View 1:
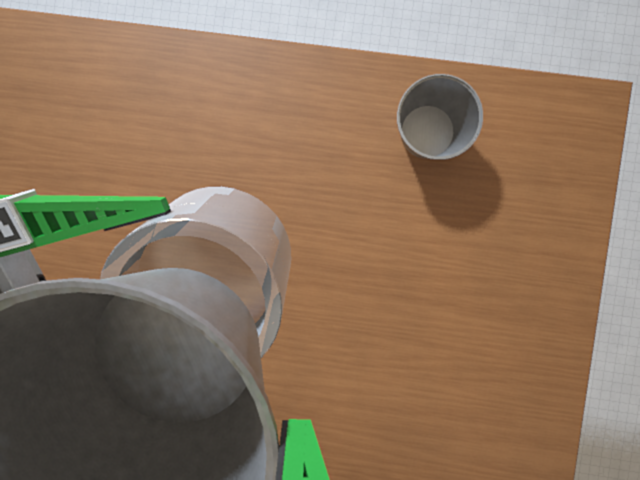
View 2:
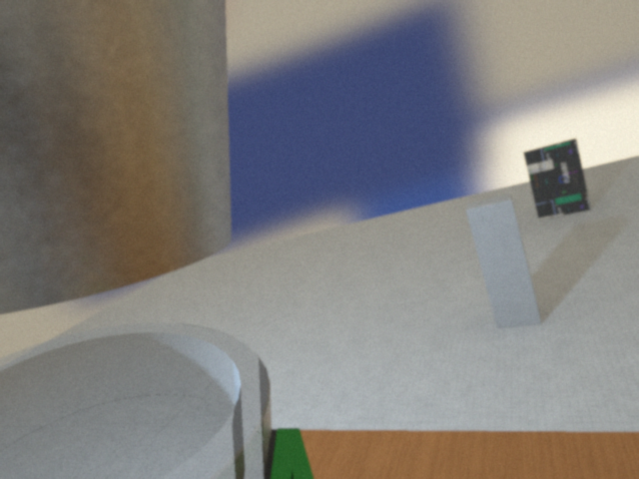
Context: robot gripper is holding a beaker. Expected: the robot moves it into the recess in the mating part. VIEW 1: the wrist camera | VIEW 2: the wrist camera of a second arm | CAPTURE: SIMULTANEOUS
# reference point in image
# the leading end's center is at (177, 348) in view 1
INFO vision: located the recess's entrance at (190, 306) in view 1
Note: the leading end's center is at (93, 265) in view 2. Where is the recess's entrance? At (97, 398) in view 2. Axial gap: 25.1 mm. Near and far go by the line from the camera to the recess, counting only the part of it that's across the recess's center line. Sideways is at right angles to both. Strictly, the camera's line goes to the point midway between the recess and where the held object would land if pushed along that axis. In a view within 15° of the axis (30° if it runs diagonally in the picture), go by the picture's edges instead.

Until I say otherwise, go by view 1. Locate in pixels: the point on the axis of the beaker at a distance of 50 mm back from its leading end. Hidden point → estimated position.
(91, 462)
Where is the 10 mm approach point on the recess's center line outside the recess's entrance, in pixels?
(181, 321)
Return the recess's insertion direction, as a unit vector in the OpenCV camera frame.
[0.00, -0.33, 0.95]
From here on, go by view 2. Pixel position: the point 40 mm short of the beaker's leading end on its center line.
(29, 24)
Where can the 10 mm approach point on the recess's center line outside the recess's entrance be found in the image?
(89, 350)
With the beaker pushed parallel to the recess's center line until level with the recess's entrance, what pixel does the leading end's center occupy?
(111, 389)
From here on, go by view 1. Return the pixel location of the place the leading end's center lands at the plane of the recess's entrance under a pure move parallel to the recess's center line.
(199, 307)
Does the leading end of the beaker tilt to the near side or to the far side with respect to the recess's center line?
Far side
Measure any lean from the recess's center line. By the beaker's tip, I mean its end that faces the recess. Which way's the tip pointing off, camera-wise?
Away from the camera.
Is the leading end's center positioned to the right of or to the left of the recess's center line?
Right
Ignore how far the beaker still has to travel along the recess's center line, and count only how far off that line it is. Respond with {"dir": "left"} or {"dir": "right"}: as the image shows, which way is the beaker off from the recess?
{"dir": "right"}
